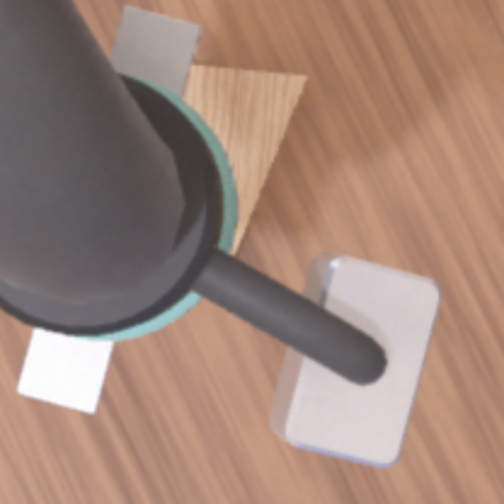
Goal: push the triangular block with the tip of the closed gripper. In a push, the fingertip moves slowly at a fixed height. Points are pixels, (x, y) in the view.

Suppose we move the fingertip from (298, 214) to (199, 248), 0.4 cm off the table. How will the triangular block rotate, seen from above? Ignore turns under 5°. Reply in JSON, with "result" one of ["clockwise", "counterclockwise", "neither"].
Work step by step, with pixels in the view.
In the view, it goes mostly left.
The center of mass is at (235, 143).
The push's line passes below the center of mass.
Pushing left, below the center of mass, turns it clockwise.
Answer: {"result": "clockwise"}
